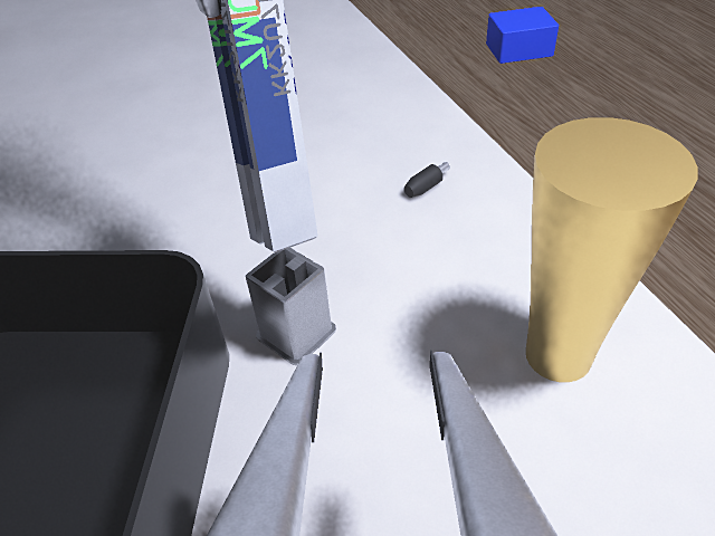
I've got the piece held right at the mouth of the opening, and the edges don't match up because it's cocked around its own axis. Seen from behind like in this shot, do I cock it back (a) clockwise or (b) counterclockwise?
b
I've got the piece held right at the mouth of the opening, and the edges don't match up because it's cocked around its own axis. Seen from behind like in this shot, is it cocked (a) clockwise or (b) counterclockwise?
a
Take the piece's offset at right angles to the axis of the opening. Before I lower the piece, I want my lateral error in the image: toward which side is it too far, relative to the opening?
The right.
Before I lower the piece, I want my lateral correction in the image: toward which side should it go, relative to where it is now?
The left.
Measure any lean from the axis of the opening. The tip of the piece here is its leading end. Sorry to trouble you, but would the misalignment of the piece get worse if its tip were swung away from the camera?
No
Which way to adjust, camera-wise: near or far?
Far.
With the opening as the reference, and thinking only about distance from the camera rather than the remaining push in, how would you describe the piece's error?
Closer to the camera than the target
